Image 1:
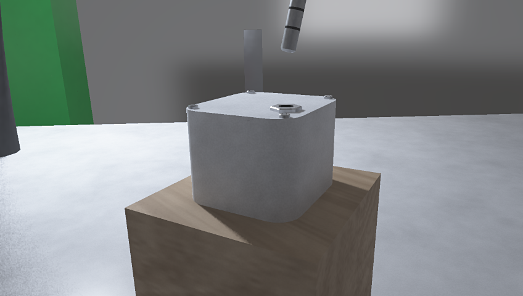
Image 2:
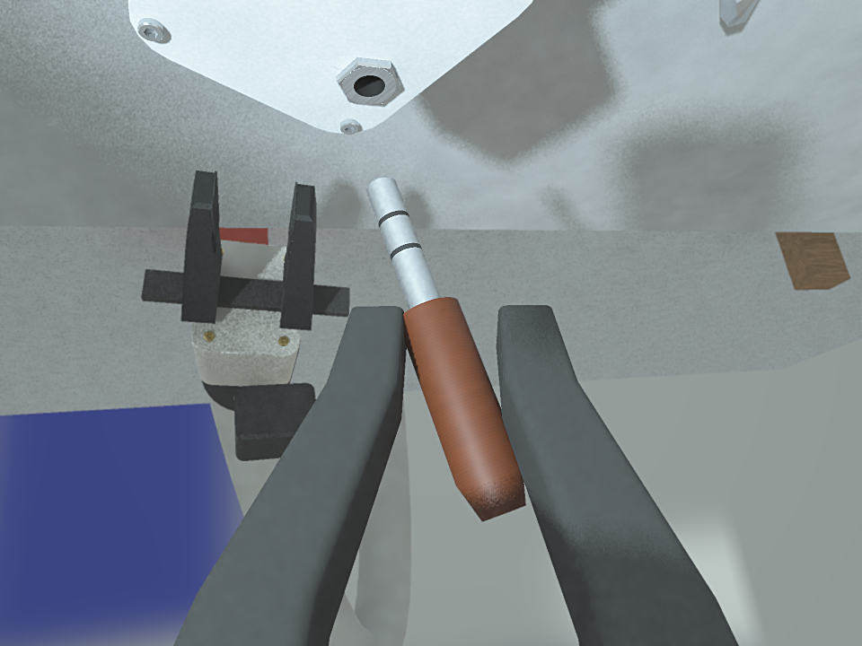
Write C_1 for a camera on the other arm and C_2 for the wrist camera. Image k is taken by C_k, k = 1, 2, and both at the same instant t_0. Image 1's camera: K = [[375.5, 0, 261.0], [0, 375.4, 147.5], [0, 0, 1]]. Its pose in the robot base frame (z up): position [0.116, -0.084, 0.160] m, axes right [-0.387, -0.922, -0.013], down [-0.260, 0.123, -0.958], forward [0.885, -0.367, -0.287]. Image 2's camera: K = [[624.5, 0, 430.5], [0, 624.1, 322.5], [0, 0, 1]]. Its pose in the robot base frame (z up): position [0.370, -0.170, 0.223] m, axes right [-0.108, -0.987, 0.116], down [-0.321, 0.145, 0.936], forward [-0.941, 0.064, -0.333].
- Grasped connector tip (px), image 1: (287, 51)
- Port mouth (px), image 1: (286, 106)
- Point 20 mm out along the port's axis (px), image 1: (286, 59)
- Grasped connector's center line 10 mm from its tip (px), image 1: (292, 27)
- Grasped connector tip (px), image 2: (379, 183)
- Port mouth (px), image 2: (369, 86)
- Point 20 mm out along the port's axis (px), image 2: (377, 166)
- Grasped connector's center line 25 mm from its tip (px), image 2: (419, 289)
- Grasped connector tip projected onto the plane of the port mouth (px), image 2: (370, 91)
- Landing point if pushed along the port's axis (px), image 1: (287, 106)

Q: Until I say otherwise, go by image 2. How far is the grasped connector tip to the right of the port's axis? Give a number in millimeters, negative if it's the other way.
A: 0

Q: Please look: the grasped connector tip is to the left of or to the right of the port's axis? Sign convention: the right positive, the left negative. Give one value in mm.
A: 0

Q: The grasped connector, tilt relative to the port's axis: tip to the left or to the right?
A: Left

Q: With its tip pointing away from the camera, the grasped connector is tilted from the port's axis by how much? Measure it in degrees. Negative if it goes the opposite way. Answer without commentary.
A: 1

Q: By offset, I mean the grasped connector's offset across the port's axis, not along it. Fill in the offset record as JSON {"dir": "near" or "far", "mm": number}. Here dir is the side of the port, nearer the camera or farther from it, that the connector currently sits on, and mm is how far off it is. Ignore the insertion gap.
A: {"dir": "far", "mm": 1}

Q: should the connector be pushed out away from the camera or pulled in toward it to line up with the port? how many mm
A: pulled in toward the camera, 1 mm

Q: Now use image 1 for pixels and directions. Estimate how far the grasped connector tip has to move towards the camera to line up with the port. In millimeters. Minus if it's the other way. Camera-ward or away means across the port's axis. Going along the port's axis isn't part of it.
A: -1
